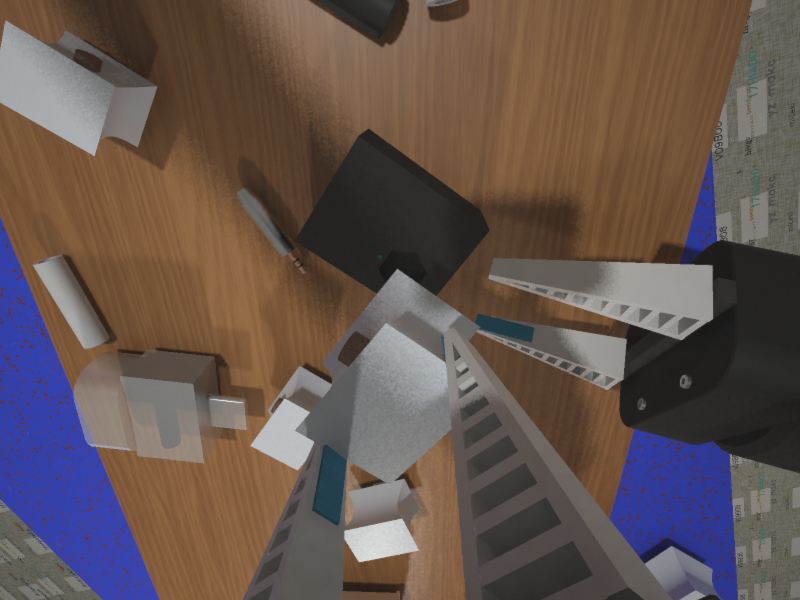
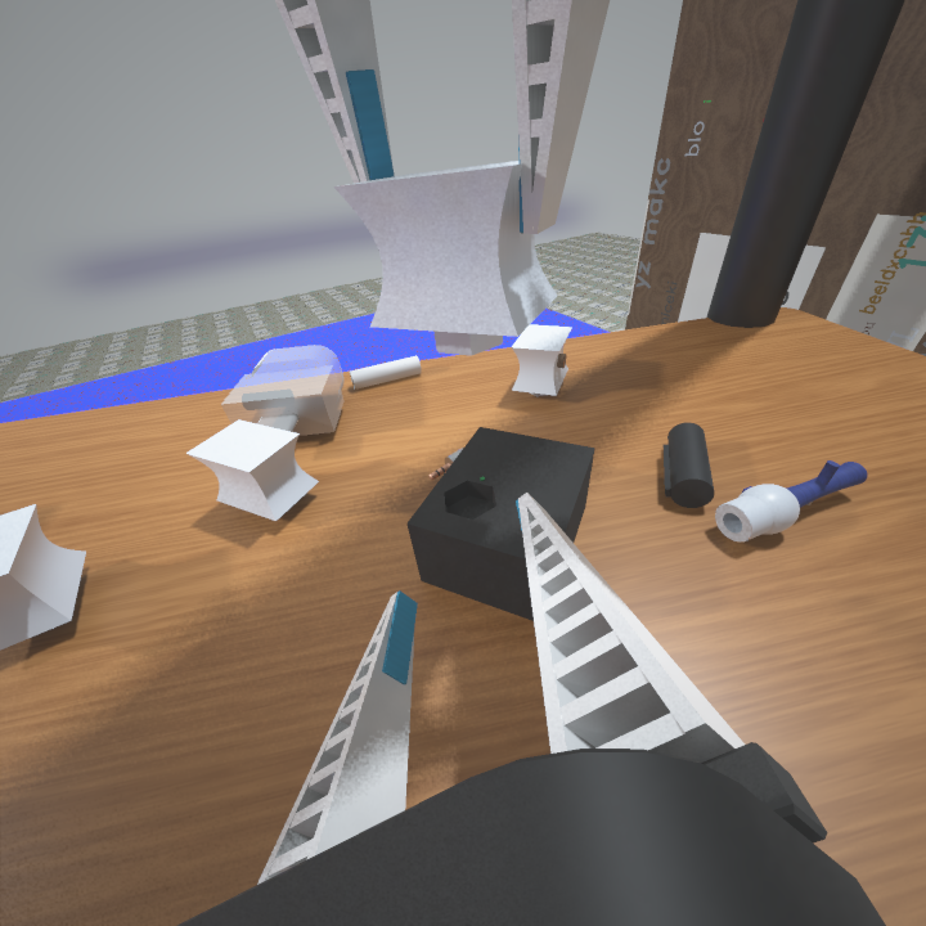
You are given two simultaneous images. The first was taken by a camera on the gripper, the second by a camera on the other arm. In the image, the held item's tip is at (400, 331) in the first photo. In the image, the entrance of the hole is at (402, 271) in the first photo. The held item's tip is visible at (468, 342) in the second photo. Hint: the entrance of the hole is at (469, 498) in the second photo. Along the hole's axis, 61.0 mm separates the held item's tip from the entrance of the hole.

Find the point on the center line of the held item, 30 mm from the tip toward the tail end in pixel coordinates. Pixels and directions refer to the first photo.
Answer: (391, 391)
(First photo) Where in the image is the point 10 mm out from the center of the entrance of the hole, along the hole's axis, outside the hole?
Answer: (401, 280)
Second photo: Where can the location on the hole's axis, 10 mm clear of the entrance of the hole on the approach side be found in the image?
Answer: (468, 478)
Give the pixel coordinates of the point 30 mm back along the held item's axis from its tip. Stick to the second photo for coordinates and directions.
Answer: (455, 215)
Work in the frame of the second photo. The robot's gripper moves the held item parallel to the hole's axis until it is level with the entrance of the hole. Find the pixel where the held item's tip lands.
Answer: (480, 500)
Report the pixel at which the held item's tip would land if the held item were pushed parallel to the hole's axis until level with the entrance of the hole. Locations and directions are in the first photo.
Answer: (407, 263)
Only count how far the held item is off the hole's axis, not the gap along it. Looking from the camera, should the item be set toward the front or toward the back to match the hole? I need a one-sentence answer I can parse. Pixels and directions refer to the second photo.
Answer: It should be set toward the back.
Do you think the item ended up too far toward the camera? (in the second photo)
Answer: Yes
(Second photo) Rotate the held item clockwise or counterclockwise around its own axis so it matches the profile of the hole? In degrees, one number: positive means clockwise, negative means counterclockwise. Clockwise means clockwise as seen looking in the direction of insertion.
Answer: -2
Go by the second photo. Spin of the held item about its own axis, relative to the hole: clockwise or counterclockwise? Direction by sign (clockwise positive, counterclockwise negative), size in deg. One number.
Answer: 2
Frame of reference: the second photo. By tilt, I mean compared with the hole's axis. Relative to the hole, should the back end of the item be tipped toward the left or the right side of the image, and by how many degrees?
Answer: Toward the right side, 2 degrees
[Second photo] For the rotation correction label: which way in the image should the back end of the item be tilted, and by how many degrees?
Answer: Right, 2°
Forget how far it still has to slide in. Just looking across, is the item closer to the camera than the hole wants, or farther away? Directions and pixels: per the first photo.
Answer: closer
